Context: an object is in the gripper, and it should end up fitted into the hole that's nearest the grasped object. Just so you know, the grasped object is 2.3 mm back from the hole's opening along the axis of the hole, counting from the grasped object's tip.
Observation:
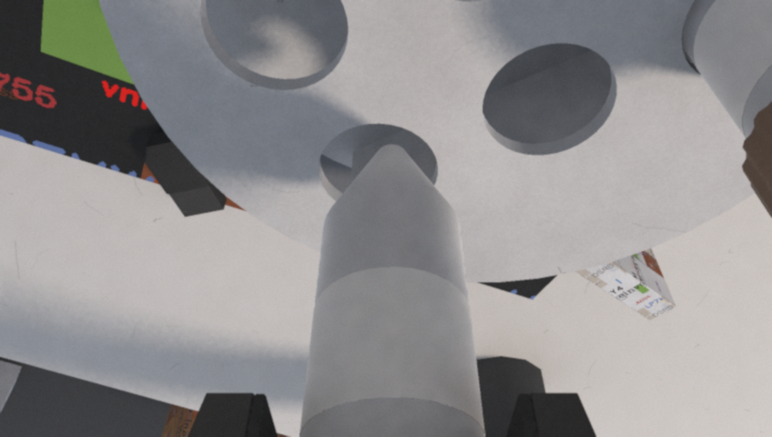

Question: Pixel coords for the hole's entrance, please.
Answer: (378, 172)
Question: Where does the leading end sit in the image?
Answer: (391, 156)
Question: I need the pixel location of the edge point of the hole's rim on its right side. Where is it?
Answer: (437, 173)
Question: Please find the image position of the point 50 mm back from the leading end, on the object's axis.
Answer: (392, 380)
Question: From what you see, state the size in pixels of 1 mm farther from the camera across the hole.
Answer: 3.6
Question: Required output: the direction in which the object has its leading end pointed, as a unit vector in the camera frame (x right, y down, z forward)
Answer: [0.00, -0.70, 0.72]
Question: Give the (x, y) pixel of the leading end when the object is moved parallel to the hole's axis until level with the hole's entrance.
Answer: (391, 149)
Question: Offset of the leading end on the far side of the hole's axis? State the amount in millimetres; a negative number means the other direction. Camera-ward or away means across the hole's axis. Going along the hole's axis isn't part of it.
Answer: -6.3
